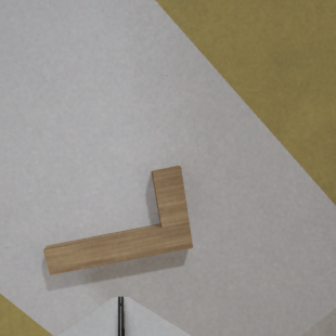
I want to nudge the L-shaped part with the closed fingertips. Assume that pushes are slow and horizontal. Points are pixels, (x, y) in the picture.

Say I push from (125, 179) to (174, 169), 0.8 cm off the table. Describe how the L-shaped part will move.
It slides, and turns clockwise by about 15° (seen from above).

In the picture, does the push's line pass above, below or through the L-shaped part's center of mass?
Above it

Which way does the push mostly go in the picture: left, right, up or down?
right
